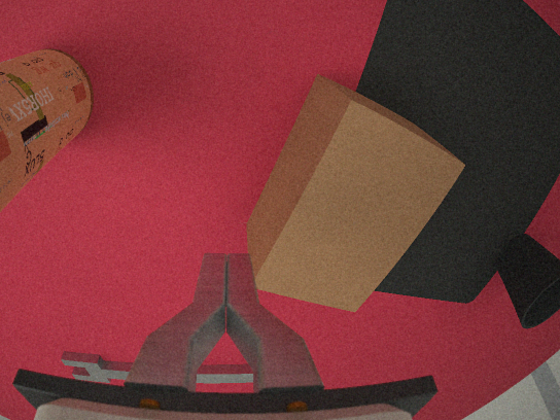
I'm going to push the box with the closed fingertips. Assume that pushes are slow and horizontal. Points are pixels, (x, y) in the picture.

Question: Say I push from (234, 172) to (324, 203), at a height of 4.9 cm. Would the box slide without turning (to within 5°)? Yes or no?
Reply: Yes
